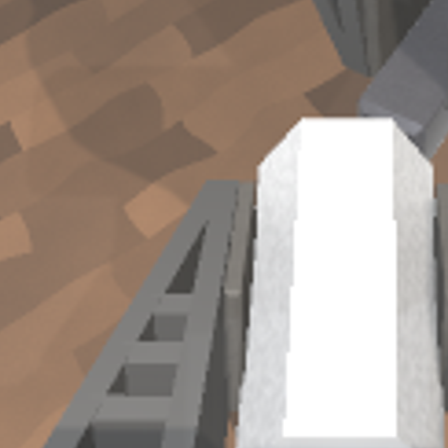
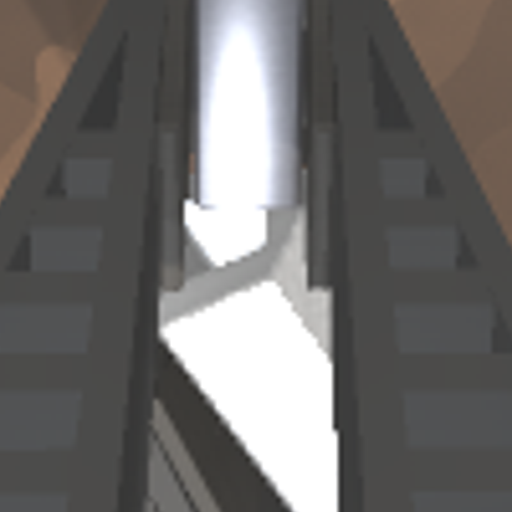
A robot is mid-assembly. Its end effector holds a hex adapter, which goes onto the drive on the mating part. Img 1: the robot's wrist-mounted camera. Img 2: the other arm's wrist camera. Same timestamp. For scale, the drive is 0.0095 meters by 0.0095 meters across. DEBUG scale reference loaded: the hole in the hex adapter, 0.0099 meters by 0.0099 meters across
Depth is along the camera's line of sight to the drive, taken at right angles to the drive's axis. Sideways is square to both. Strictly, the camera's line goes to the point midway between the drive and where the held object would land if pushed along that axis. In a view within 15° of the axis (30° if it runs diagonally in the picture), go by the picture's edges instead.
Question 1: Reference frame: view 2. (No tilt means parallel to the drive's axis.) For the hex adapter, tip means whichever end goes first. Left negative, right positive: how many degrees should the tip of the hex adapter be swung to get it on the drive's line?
29°
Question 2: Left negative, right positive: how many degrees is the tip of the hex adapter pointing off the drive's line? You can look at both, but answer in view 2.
-29°
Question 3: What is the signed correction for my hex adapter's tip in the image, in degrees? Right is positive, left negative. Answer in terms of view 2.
29°
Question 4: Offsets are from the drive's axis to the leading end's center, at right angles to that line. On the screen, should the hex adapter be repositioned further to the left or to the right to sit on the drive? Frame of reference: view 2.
It should be repositioned further to the right.
